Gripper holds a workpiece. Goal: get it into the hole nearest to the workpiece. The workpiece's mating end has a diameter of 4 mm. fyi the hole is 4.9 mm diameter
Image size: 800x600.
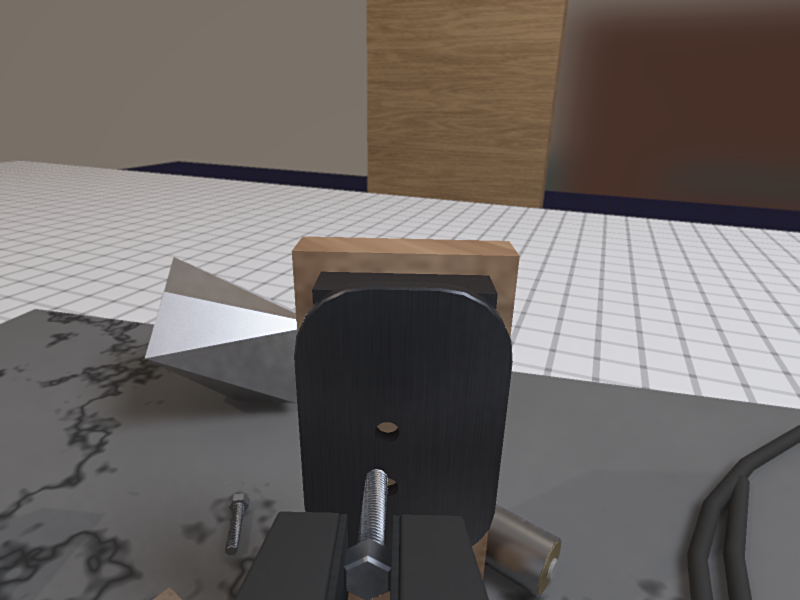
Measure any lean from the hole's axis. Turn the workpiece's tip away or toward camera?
toward
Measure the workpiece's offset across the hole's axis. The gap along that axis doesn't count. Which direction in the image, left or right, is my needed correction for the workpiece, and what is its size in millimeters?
Right, 1 mm
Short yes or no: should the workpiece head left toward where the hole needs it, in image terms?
No
